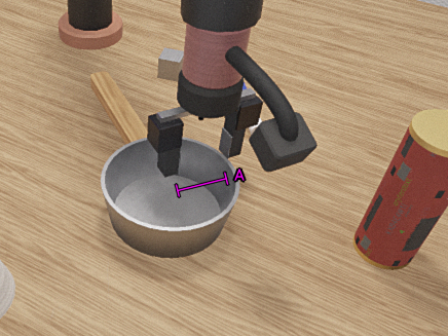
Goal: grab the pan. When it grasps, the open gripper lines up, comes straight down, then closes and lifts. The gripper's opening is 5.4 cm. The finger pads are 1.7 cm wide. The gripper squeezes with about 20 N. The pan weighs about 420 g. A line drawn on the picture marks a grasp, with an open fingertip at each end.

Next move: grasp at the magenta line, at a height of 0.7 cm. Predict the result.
It swings in the fingers, since they grip too far from its center of mass.
